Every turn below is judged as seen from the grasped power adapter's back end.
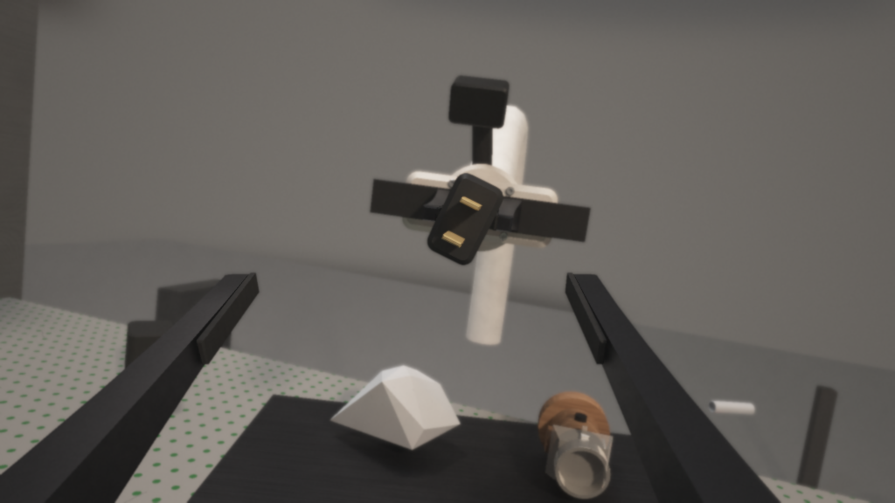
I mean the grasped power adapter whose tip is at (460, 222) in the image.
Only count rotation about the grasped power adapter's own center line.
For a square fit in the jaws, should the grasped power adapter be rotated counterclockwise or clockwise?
Clockwise
